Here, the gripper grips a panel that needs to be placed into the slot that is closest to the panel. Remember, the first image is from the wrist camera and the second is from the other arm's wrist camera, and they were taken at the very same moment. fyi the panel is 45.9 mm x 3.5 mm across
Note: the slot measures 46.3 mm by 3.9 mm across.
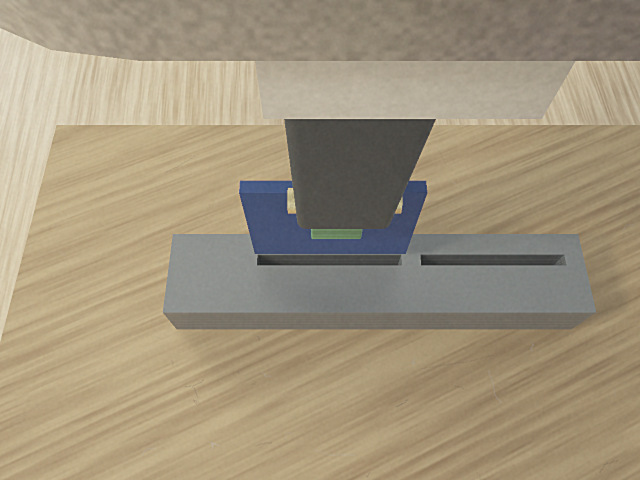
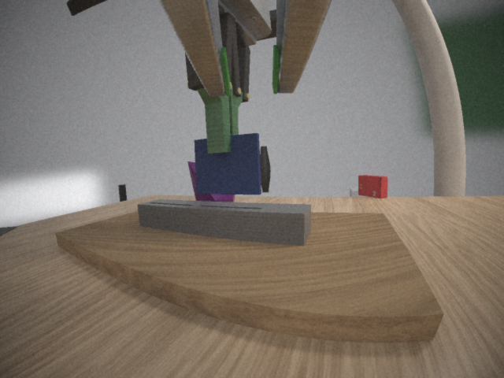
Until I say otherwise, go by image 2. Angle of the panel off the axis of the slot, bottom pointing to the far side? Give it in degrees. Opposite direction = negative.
-0.2
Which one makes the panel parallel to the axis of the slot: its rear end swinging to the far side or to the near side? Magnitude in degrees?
Near side, 0.2 degrees
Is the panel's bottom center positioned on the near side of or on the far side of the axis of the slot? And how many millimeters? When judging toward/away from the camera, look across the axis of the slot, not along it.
Far side, 0.1 mm
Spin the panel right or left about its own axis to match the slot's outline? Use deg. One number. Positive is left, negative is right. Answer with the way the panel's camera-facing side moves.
0.0
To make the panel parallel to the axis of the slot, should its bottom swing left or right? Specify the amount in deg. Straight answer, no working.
Right, 0.1 degrees
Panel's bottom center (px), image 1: [330, 249]
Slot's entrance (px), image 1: [329, 260]
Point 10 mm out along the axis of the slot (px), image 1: [330, 246]
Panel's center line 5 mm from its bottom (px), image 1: [330, 242]
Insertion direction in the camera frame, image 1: [0.00, 0.44, 0.90]
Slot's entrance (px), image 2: [228, 207]
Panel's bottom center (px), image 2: [227, 194]
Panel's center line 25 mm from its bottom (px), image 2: [225, 155]
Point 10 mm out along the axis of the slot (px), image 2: [227, 191]
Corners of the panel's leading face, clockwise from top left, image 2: [197, 193], [200, 193], [261, 194], [259, 195]
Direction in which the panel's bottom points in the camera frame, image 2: [0.04, 0.99, 0.11]
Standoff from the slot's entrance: 8.6 mm
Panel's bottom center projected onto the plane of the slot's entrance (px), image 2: [227, 207]
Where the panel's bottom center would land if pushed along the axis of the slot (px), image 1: [329, 260]
